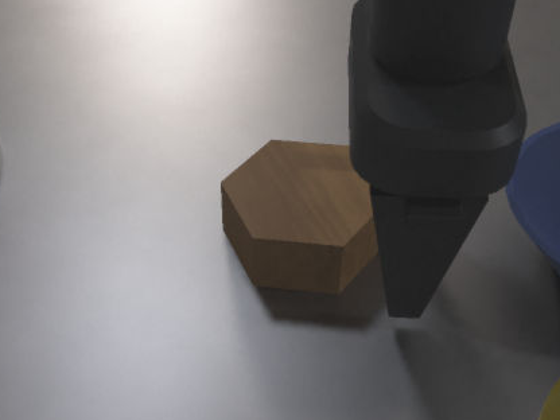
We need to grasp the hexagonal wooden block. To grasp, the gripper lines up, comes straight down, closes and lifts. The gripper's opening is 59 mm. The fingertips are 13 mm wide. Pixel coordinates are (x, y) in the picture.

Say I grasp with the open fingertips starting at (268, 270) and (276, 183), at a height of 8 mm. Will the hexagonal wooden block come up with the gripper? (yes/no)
no
